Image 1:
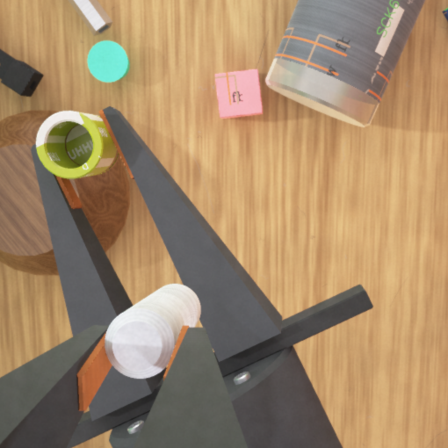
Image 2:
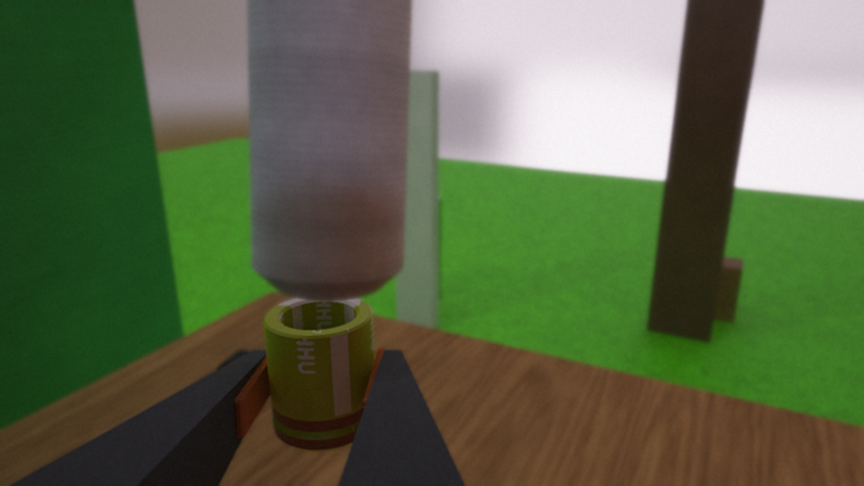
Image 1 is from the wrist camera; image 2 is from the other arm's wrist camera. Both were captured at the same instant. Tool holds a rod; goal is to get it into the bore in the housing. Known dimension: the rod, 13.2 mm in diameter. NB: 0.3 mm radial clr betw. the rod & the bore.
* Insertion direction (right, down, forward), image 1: [0.02, -0.13, 0.99]

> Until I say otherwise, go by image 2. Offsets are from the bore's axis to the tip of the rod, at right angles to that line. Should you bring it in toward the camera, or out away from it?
Out away from it

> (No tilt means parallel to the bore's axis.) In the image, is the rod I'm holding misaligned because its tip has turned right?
No

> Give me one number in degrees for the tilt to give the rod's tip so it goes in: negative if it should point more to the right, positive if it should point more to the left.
-4°
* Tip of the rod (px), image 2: (329, 285)
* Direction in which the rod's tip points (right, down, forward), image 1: [0.03, -0.01, 1.00]
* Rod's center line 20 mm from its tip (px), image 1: (161, 322)
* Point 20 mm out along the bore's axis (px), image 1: (43, 145)

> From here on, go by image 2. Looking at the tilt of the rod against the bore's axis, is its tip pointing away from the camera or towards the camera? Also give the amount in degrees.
5° towards

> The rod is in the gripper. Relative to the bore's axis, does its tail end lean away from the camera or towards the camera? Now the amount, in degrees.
5° away
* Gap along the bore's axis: 25.6 mm
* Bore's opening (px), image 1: (69, 145)
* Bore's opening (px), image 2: (318, 313)
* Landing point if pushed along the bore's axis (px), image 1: (189, 285)
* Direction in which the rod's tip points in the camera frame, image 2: [-0.04, 0.98, 0.19]
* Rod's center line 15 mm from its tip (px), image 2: (330, 114)
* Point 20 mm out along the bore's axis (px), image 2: (312, 207)
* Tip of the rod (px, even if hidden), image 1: (176, 308)
